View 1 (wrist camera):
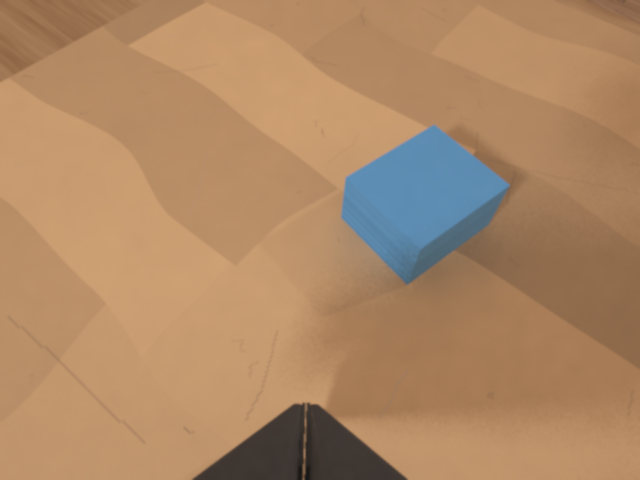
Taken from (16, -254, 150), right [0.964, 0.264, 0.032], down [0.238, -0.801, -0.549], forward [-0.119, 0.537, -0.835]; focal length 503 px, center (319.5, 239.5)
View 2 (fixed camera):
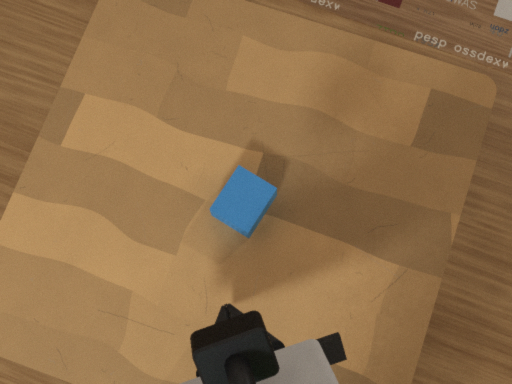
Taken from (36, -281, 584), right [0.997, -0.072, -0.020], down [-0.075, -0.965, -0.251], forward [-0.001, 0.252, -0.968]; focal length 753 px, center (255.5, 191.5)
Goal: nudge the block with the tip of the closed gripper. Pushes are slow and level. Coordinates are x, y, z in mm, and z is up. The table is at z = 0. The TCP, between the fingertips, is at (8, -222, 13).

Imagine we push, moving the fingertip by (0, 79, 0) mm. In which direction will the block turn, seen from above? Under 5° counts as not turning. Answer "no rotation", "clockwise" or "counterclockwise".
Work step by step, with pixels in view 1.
The push goes from (305, 424) to (368, 196).
In view 1, it goes mostly up.
The center of mass is at (421, 202). Projected to the push's height, it's at (422, 198).
The push's line passes left of the center of mass.
Pushing up, left of the center of mass, turns it clockwise.
Answer: clockwise

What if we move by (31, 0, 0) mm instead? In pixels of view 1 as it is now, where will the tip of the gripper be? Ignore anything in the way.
(422, 458)

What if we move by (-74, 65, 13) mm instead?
(143, 153)
